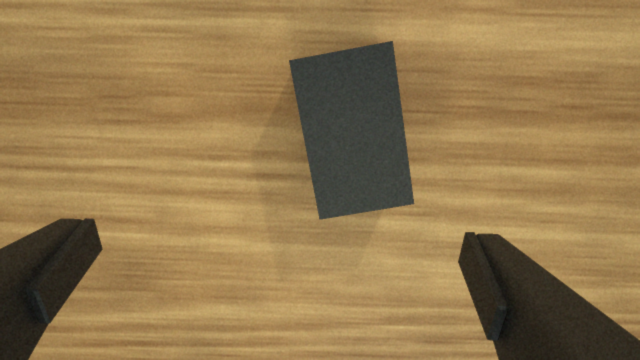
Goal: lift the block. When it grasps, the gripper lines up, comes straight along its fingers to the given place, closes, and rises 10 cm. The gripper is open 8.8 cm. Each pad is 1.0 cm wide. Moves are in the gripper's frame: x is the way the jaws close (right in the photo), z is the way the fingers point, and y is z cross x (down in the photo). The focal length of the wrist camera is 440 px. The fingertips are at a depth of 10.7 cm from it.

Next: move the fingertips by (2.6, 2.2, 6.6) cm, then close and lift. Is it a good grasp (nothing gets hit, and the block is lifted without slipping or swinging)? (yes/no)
no

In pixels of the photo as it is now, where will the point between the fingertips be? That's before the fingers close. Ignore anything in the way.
(361, 182)
